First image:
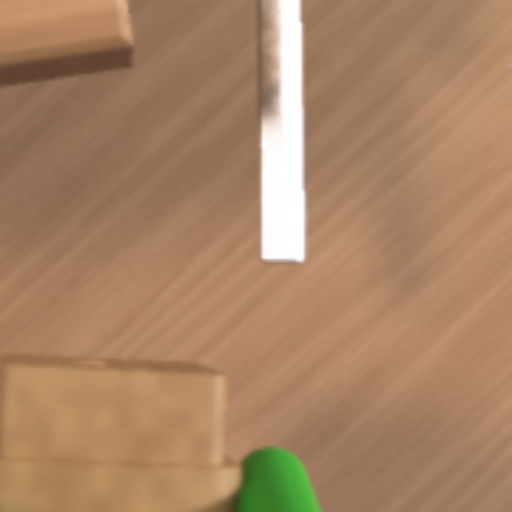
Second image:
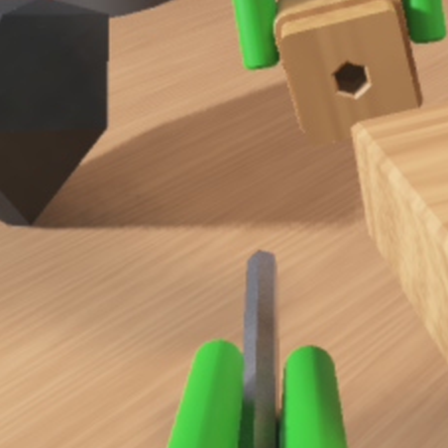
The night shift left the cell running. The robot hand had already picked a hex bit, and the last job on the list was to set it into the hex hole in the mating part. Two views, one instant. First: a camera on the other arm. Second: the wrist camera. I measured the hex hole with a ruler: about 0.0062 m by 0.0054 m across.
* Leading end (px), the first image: [281, 262]
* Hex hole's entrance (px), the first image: [105, 363]
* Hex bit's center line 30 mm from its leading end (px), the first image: [278, 13]
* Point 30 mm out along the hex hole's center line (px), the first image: [123, 53]
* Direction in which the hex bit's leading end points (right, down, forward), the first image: [-0.01, 0.98, -0.22]
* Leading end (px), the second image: [262, 262]
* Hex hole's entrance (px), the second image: [351, 79]
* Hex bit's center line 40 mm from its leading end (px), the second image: [259, 436]
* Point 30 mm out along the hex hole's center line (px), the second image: [362, 155]
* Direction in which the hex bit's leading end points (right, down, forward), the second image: [-0.03, -0.28, 0.96]
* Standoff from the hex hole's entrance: 11 mm
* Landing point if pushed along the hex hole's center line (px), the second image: [265, 228]
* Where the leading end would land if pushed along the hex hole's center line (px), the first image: [278, 361]
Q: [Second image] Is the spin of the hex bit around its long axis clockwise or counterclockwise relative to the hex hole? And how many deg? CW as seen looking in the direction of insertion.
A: Clockwise, 1°
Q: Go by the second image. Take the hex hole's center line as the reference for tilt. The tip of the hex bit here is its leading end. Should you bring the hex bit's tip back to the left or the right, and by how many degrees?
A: The right, 2°
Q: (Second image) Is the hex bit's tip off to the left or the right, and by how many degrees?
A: The left, 2°
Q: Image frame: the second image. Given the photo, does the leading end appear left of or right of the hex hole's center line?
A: Left
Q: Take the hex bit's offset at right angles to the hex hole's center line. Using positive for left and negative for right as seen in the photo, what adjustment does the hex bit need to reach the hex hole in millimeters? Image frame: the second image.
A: -15 mm
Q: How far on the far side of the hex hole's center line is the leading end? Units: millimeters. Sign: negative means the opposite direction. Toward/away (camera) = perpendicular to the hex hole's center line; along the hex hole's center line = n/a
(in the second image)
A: 29
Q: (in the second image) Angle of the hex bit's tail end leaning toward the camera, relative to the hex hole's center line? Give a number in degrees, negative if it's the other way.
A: 1
